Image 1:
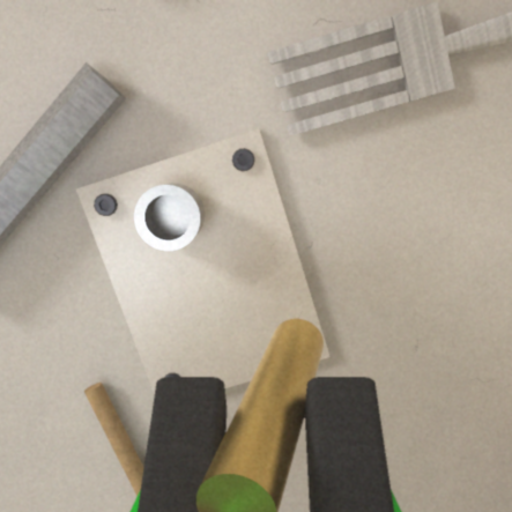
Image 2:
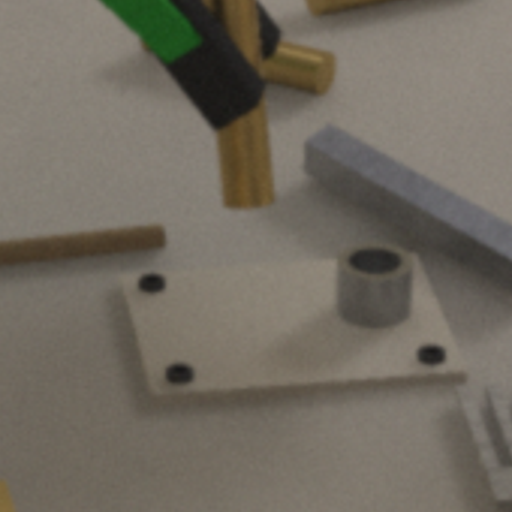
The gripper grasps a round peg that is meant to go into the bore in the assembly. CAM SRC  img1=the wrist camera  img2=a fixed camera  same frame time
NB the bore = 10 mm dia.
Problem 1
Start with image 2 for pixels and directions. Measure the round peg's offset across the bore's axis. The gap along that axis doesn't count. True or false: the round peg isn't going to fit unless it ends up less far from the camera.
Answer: False
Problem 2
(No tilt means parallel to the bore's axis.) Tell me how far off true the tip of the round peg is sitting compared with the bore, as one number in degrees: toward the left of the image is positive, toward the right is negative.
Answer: -6.7°
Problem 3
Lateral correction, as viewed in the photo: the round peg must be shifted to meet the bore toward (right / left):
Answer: Right
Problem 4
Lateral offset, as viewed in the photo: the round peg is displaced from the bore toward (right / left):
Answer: Left
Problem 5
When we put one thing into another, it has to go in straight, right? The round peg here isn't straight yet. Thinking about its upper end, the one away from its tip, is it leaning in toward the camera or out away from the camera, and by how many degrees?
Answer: Out away from the camera, 13.5 degrees.
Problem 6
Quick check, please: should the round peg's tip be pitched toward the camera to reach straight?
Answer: No
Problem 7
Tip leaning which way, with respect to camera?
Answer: Toward the camera.
